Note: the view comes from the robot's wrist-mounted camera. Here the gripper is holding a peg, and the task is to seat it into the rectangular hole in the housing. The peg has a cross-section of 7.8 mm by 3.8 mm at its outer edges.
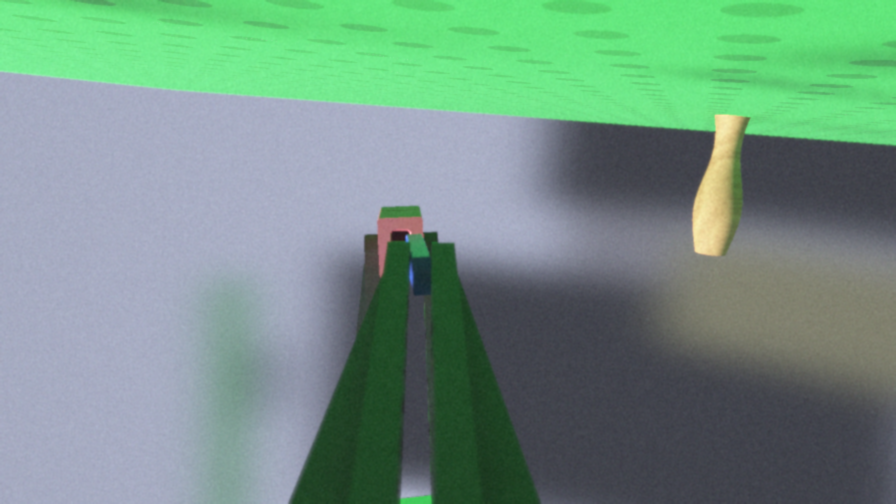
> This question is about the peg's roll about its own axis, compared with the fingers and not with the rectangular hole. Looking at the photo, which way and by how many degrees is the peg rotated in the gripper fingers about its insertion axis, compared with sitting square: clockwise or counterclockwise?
counterclockwise, 4°

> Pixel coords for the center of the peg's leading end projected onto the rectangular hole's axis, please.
(401, 255)

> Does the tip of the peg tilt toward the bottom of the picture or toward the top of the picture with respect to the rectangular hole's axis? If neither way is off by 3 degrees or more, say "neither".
neither

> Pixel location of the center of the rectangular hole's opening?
(401, 248)

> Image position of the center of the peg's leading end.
(414, 250)

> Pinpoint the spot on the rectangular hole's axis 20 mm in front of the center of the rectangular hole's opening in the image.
(400, 265)

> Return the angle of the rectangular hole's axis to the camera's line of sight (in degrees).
11

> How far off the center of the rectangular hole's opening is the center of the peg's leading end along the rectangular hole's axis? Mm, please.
Can't tell exactly when looking along the axis: probably 5 to 22 mm. A side view would settle it.

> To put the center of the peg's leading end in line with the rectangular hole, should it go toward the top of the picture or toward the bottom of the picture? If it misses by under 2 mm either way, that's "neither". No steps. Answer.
neither

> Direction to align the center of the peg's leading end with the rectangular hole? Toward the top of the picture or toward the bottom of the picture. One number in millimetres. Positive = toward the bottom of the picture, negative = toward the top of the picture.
1

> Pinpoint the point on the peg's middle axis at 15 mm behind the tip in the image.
(418, 263)

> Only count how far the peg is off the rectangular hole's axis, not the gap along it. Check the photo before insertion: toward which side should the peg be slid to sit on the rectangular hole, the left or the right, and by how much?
The left, 3 mm

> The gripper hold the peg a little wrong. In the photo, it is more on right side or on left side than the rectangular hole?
Right side

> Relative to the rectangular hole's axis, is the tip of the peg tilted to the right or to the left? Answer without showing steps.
left

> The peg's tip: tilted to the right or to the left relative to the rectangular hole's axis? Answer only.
left

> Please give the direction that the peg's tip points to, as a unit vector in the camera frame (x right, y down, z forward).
[-0.11, -0.18, 0.98]

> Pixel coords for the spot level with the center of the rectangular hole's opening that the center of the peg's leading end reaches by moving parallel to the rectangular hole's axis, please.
(414, 243)
